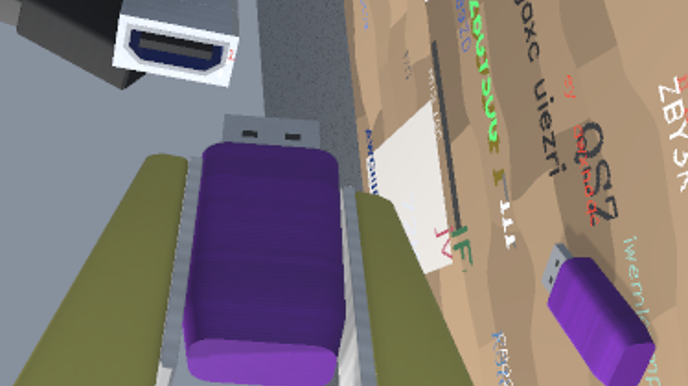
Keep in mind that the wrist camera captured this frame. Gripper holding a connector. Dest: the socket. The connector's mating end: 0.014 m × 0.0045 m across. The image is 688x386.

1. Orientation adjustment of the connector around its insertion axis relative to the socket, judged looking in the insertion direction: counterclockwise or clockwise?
clockwise
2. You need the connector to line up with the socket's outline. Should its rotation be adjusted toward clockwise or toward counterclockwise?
It should be adjusted toward clockwise.
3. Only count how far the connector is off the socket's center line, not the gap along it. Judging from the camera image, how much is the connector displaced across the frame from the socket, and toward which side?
14.3 mm toward the right
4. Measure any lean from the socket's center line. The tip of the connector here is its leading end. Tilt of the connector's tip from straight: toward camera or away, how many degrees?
Toward, 10°
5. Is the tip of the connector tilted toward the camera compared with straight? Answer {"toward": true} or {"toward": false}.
{"toward": true}
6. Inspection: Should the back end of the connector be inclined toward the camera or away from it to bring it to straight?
The back end should be inclined 10° toward the camera.
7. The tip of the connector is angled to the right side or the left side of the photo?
It is angled to the right side.
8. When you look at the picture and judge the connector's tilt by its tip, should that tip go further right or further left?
The tip should go further left.
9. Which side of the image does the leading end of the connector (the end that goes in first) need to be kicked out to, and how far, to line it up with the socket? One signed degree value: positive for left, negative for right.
4°
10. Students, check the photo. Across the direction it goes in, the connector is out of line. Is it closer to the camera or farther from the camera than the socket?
Farther
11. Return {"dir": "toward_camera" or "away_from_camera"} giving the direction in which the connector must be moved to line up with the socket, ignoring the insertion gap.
{"dir": "toward_camera"}
